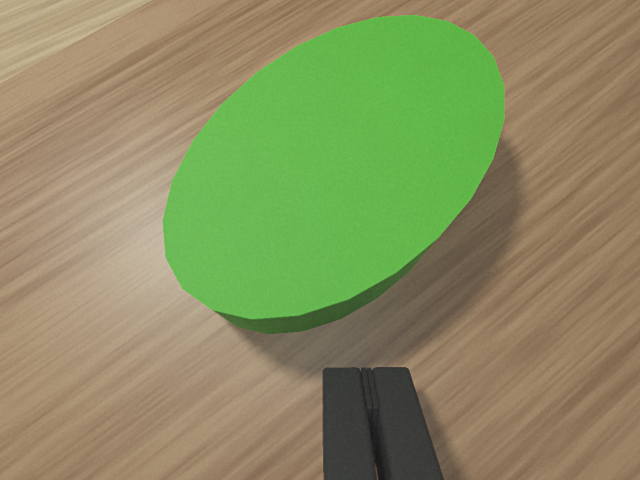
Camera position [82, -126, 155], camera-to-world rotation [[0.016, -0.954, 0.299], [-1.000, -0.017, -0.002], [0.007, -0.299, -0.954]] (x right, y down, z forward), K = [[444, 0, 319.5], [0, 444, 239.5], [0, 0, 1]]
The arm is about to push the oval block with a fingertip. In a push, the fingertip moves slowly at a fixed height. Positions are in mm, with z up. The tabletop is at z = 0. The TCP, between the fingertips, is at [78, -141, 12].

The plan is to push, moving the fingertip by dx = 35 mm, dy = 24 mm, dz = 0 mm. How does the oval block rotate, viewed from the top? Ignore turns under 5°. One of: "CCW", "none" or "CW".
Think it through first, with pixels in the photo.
The push goes from [364, 395] to [290, 280].
In the photo, it goes mostly up.
The center of mass is at [339, 179]. Projected to the push's height, it's at [338, 189].
The push's line passes left of the center of mass.
Pushing up, left of the center of mass, turns it clockwise.
Answer: CW
